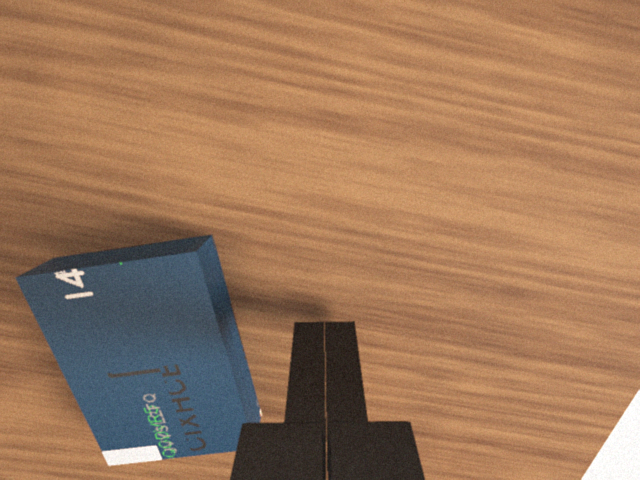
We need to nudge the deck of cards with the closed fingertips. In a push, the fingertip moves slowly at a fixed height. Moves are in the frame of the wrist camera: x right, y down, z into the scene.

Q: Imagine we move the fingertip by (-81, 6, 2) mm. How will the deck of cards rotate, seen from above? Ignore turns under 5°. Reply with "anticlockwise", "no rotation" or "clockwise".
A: anticlockwise
